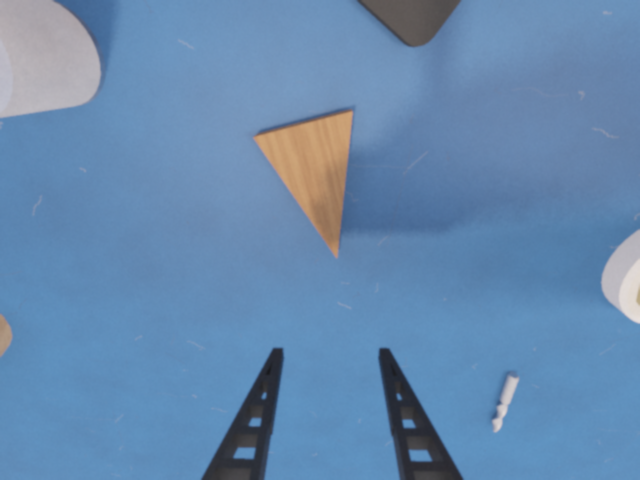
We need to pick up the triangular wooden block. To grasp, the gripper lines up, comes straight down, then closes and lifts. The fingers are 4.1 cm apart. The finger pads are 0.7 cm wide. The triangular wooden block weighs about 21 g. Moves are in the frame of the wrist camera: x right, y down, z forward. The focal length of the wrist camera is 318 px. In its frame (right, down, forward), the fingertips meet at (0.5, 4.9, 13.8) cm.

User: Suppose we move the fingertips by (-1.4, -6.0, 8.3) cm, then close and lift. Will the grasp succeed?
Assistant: No
